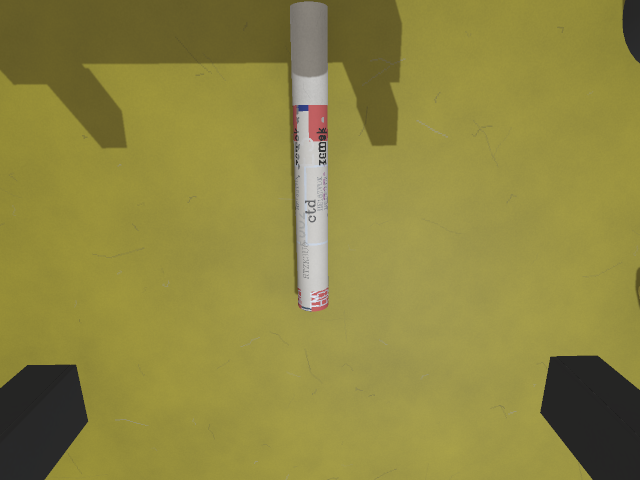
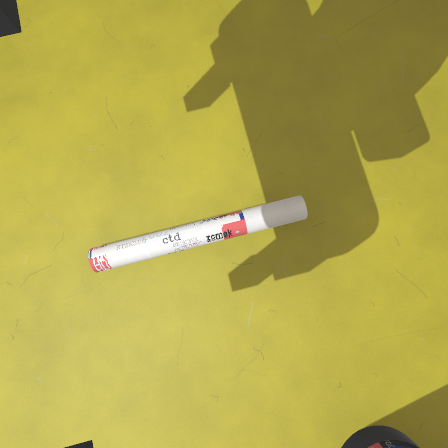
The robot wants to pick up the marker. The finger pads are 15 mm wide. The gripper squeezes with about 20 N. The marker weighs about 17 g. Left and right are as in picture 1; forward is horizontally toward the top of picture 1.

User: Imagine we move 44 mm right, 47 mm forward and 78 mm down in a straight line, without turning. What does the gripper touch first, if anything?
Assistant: Nothing
